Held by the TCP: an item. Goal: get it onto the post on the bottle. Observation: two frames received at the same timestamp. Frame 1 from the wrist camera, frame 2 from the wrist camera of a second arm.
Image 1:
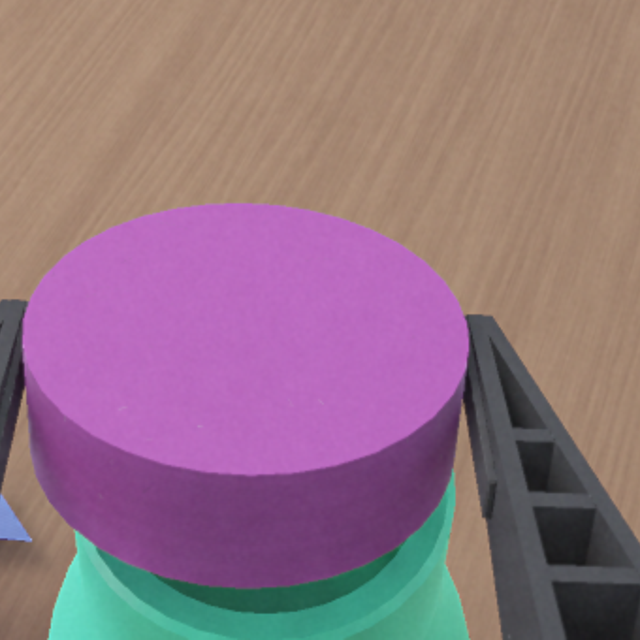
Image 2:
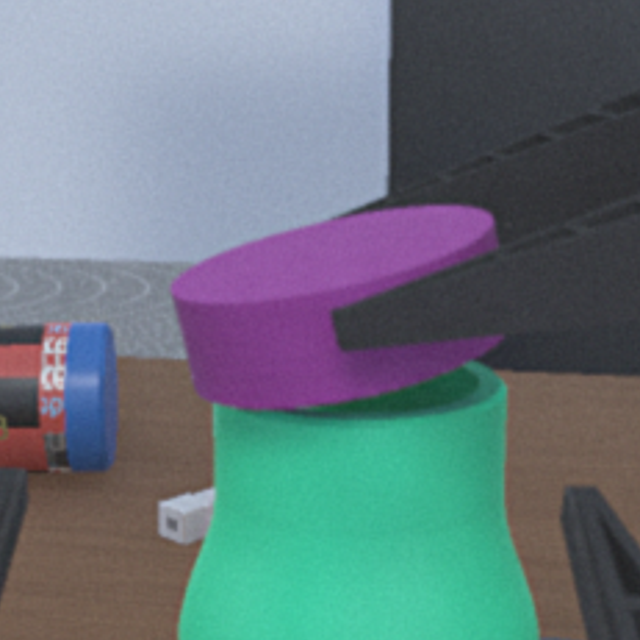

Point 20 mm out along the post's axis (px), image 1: (265, 360)
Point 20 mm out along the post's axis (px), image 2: (360, 248)
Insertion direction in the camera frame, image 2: [0.01, 0.97, 0.24]

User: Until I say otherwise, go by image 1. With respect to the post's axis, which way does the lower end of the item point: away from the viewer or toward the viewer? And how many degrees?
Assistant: Toward, 12°
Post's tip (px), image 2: (359, 379)
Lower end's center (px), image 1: (242, 430)
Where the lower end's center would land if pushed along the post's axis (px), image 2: (351, 384)
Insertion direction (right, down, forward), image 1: [0.00, 0.73, 0.68]
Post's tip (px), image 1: (262, 471)

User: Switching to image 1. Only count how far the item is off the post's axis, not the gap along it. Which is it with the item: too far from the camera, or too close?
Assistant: Too far from the camera, 1.9 mm.

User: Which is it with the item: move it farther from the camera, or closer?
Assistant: Move it closer to the camera, 1.9 mm.
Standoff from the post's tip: 0.52 cm

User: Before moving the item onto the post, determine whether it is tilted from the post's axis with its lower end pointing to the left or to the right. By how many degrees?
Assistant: Left, 1°
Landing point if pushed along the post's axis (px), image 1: (242, 457)
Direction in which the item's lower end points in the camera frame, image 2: [0.22, 0.94, 0.25]
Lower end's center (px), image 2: (351, 350)

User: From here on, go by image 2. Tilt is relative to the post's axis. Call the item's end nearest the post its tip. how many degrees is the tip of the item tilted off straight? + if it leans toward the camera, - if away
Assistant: -2°

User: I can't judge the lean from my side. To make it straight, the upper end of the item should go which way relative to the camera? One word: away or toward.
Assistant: away

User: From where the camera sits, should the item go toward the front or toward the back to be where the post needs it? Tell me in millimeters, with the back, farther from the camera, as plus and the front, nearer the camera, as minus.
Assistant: +2.8 mm

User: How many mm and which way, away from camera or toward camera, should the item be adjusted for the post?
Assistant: 2.8 mm away from the camera.

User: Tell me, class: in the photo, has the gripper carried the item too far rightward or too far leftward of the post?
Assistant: It has carried it too far leftward.

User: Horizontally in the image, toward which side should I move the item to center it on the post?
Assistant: The right.
